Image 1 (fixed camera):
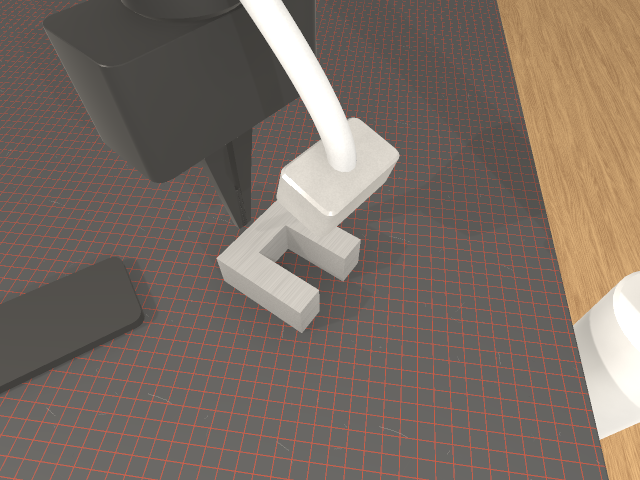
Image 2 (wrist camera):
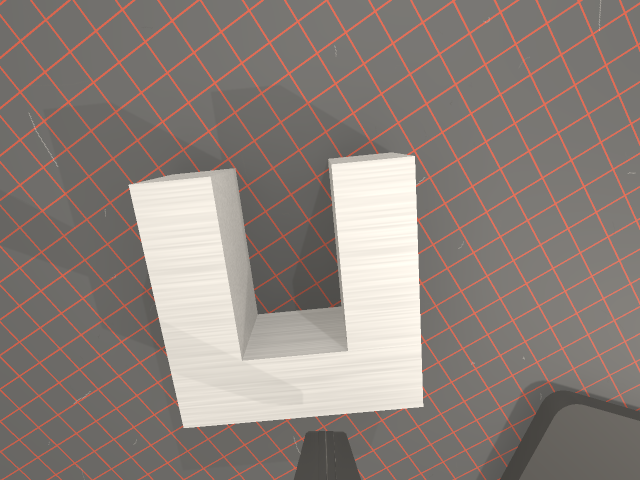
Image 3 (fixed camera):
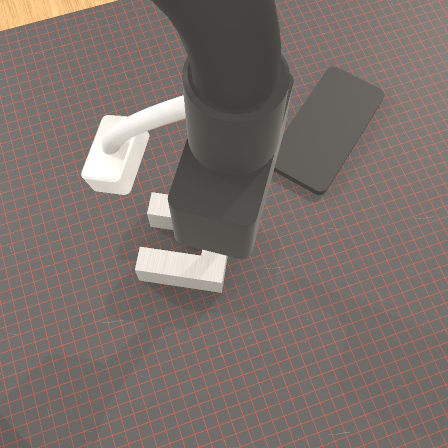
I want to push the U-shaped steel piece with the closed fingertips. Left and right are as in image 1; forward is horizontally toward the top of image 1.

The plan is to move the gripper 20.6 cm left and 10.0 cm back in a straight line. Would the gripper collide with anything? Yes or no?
No
